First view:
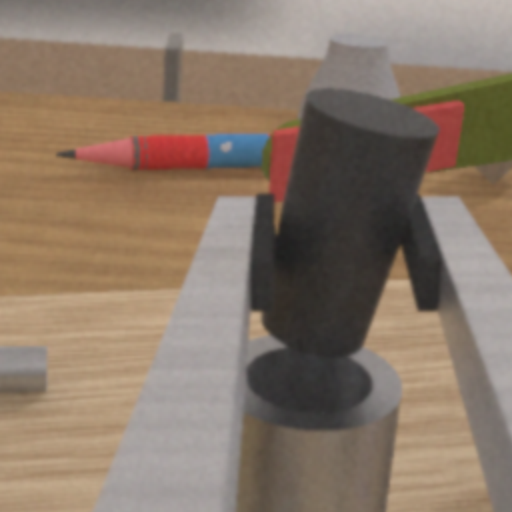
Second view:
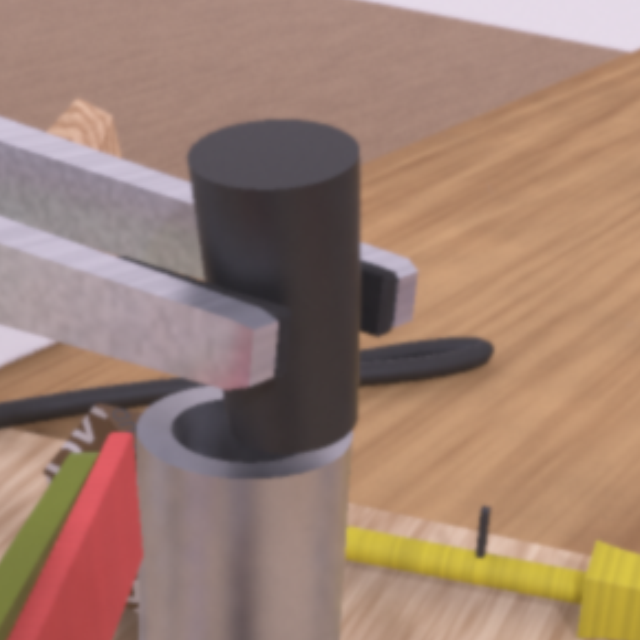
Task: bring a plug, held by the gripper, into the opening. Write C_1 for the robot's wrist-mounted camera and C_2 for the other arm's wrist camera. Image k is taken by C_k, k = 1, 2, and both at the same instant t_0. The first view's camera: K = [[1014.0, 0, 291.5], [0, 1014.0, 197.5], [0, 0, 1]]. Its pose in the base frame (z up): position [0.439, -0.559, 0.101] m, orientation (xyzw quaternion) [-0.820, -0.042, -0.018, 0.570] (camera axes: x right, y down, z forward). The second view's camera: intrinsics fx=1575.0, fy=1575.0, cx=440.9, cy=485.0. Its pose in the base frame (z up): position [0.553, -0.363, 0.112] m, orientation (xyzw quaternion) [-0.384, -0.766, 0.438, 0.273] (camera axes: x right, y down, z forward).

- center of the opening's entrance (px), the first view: [308, 378]
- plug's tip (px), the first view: [312, 328]
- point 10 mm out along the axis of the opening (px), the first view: [316, 301]
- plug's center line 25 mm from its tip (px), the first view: [365, 137]
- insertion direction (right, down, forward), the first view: [-0.08, 0.93, 0.35]
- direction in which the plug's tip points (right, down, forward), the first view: [-0.23, 0.91, 0.35]
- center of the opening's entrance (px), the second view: [245, 429]
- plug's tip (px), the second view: [293, 417]
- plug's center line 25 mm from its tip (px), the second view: [276, 185]
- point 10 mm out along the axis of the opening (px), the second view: [247, 338]
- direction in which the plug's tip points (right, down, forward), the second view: [0.01, 0.81, 0.58]
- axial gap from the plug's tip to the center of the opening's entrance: 3.3 mm
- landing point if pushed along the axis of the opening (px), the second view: [292, 447]
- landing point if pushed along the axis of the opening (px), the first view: [310, 352]
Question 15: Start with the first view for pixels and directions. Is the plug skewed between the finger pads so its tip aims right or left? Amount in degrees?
left, 13 degrees
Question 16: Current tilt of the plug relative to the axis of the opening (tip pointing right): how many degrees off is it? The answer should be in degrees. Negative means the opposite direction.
-9
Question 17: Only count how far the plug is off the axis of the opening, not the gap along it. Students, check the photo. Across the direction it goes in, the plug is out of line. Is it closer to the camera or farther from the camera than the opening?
Farther
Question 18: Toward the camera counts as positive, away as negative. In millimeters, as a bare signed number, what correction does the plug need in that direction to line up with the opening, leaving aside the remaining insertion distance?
6.0
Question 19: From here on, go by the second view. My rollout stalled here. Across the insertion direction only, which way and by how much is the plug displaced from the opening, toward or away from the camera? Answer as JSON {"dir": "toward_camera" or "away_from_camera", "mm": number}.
{"dir": "toward_camera", "mm": 3.7}
